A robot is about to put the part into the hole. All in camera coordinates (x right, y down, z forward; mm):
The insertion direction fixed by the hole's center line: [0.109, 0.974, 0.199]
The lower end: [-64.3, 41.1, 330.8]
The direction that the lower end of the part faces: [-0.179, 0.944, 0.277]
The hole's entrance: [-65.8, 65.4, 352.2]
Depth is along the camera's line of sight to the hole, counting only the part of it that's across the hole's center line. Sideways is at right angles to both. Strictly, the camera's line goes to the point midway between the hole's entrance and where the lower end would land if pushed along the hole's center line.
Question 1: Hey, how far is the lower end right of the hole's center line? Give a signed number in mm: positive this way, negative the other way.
1
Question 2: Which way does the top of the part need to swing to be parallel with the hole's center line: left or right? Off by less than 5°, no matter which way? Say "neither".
Left
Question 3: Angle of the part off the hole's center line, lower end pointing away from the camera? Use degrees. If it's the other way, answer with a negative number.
9
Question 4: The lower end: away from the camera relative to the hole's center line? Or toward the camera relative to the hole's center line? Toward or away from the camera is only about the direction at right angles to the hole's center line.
Toward
